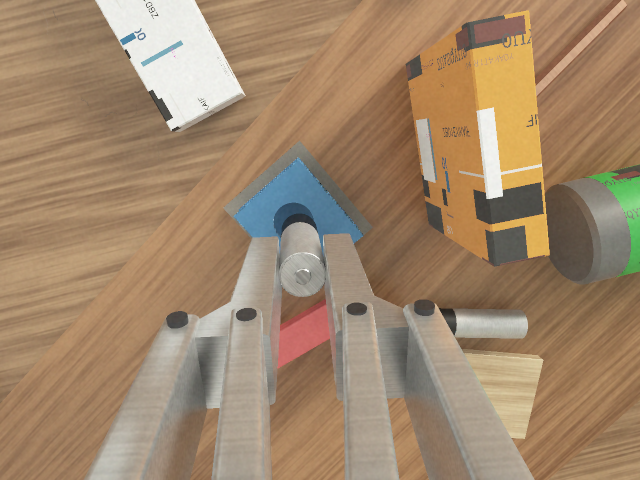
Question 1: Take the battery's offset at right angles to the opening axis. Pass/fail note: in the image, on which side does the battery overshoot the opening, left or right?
Right
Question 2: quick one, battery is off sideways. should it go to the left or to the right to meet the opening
to the left
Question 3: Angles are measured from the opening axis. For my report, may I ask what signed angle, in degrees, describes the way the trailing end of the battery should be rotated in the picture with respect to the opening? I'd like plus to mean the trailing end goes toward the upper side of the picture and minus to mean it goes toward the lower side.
+4.3°
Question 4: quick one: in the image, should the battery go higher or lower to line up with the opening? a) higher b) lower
a
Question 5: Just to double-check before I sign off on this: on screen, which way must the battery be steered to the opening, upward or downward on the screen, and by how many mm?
Upward, 1.1 mm
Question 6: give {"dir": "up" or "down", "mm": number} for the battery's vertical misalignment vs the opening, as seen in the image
{"dir": "down", "mm": 1.1}
